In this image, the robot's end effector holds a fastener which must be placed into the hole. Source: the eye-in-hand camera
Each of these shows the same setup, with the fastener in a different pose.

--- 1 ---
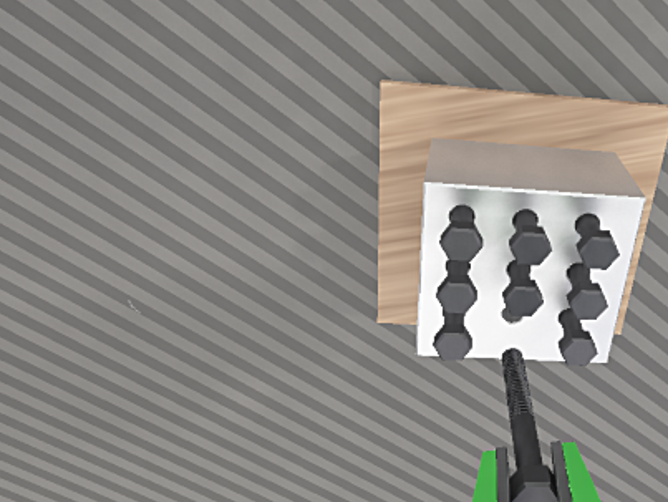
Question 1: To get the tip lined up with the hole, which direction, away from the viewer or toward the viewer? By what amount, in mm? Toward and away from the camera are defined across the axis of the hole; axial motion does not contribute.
Toward, 0.5 mm
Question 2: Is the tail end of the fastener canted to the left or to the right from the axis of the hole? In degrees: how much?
Right, 2 degrees
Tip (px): [511, 355]
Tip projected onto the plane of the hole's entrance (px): [507, 316]

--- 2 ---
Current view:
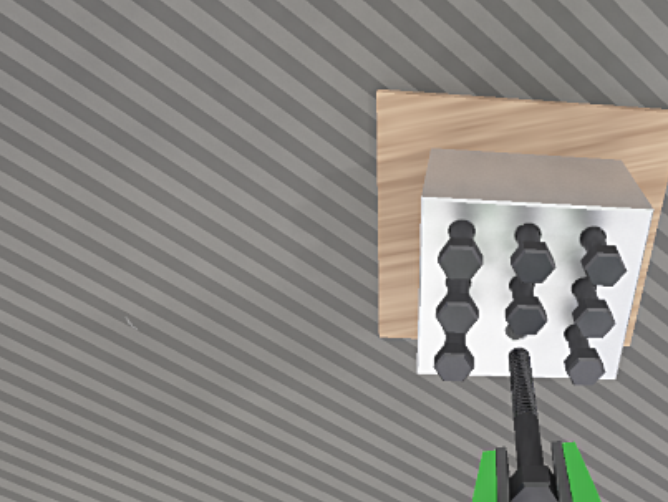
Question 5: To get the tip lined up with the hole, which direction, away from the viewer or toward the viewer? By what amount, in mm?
0.0 mm
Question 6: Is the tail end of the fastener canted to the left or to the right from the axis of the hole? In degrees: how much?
0 degrees
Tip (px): [518, 355]
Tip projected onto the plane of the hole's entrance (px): [516, 331]

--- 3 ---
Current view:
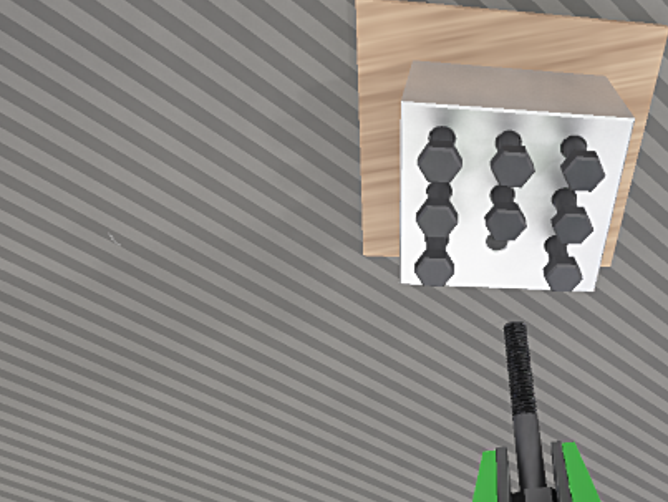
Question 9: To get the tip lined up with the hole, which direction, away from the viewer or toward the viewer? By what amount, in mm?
Toward, 6.6 mm
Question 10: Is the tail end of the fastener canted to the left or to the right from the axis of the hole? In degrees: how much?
Right, 1 degree
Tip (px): [514, 325]
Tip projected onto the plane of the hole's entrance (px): [507, 259]

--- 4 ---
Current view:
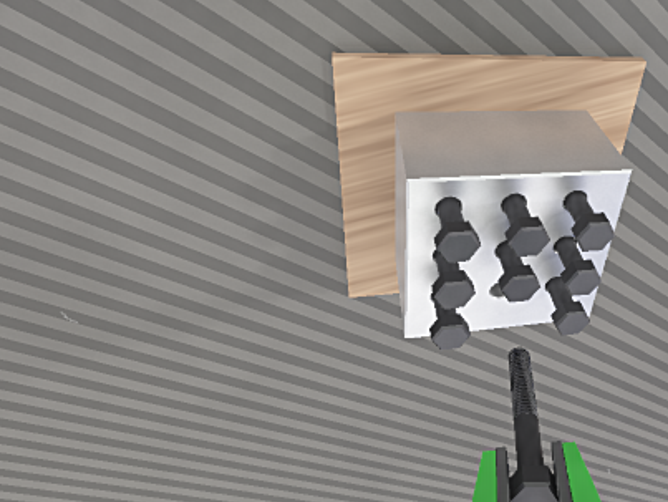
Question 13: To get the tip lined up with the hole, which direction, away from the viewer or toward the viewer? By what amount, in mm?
Toward, 3.5 mm
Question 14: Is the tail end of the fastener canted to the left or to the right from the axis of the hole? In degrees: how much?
Left, 8 degrees
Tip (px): [518, 355]
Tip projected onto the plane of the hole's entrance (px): [501, 298]

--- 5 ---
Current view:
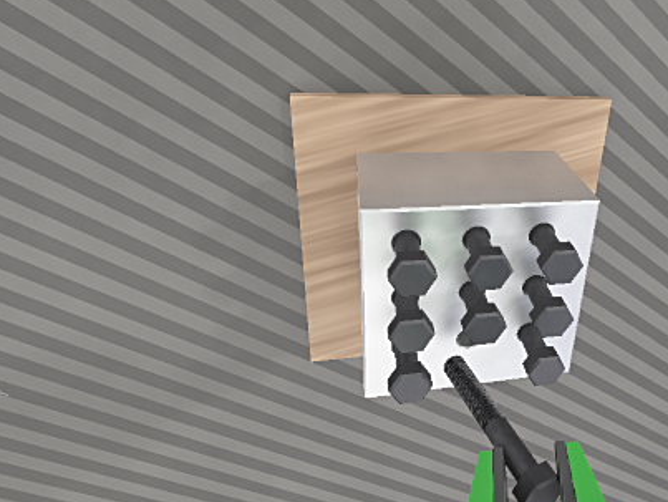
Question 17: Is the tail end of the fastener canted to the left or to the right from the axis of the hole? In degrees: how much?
Right, 16 degrees
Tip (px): [452, 363]
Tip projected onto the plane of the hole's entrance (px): [448, 345]

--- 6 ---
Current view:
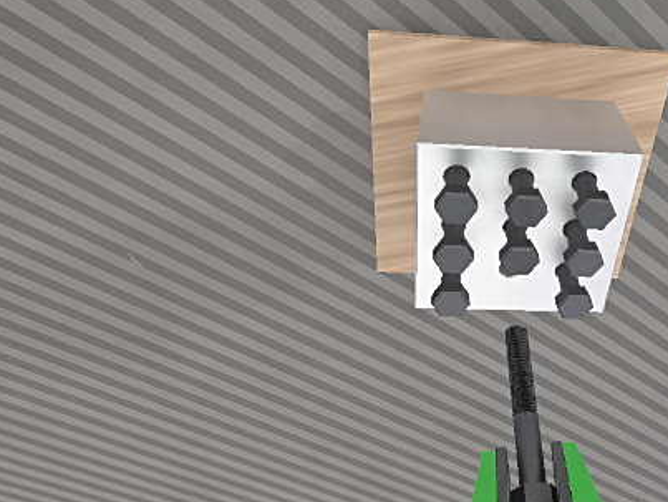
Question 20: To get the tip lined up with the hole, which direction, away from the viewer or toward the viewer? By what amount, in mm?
Away, 2.3 mm
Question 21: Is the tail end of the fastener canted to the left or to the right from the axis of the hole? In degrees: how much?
0 degrees
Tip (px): [515, 330]
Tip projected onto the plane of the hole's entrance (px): [508, 263]

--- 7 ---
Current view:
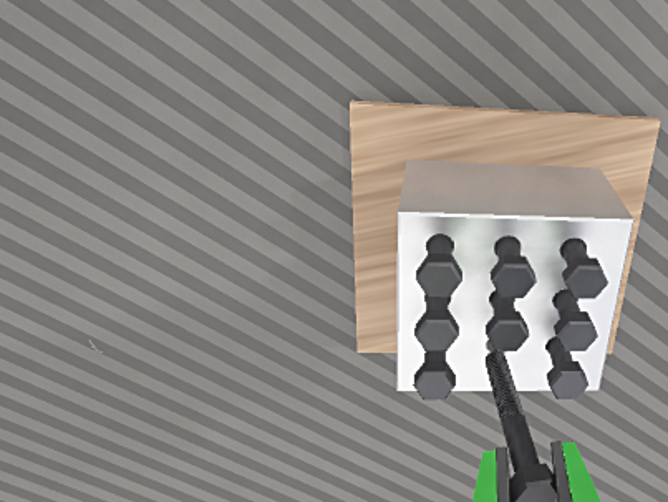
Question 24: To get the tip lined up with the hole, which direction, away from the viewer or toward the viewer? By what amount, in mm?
Away, 1.4 mm
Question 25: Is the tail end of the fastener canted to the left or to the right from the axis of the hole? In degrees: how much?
Right, 7 degrees
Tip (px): [494, 358]
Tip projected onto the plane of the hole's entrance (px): [493, 342]

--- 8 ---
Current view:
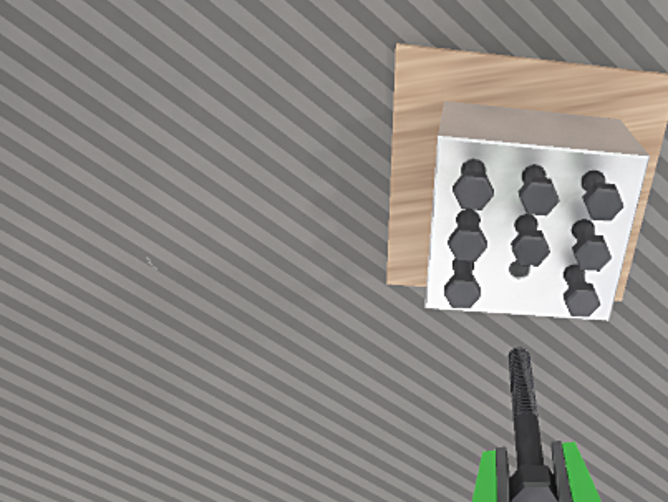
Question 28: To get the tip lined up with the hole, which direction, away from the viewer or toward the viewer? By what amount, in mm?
Toward, 8.8 mm
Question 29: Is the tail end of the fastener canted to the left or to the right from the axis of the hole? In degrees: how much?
0 degrees
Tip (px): [518, 355]
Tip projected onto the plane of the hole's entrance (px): [512, 294]
